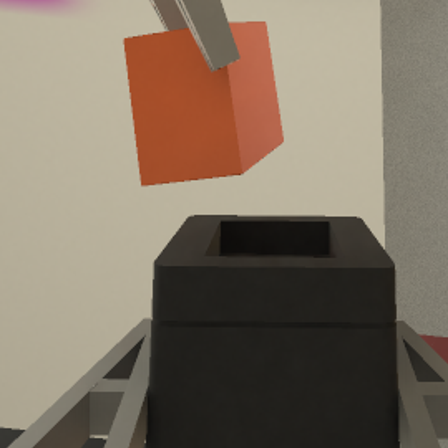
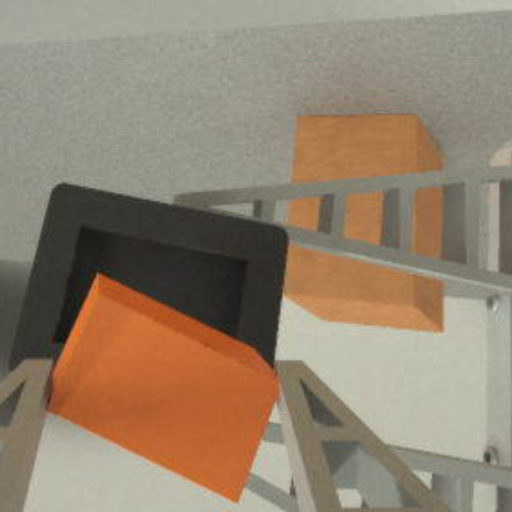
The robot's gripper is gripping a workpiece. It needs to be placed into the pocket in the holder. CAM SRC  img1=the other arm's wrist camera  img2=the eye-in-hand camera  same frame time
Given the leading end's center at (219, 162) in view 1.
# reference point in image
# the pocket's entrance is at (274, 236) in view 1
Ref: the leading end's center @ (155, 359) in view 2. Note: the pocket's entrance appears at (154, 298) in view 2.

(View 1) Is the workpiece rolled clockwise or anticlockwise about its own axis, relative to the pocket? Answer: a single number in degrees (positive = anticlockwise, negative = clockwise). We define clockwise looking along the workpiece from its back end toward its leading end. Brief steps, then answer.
Across its leading end, its midline runs from (175, 167) to (265, 156)
Matched to the pocket, that would run from (172, 169) to (267, 154)
So it's rolled about 13° clockwise
Answer: -13

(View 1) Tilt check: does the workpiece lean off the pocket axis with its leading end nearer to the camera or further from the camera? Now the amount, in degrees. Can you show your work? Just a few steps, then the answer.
If it were straight, the workpiece would be seen about 86° from end-on
It's seen about 82° from end-on
Its back end leans 86 - 82 = 4° nearer to the camera, so its leading end points further from the camera
Answer: Further, 4°

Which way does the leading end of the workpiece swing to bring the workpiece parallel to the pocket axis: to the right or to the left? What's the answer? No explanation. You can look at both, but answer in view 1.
Left

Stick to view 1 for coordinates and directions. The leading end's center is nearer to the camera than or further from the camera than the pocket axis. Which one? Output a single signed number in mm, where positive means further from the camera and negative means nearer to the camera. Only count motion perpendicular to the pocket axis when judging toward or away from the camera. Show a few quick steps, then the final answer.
Leading end at (219, 162), pocket at (274, 236)
Gap along the axis ≈ 12.3 mm
Pushed straight in, it lands at (217, 238)
Its miss has a component of 1.5 px nearer to the camera
Scale that way ≈ 1.06 px/mm
Offset = 1.5 / 1.06 = 1.4 mm
Answer: -1.4

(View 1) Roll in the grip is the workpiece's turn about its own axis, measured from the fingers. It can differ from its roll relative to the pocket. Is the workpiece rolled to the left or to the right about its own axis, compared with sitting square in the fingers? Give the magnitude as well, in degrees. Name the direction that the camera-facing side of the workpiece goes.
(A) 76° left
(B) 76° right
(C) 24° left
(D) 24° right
C
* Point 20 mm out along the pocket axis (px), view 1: (275, 116)
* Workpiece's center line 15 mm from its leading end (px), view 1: (207, 74)
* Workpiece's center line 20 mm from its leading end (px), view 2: (164, 390)
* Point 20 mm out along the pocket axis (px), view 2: (157, 294)
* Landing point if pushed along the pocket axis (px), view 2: (153, 357)
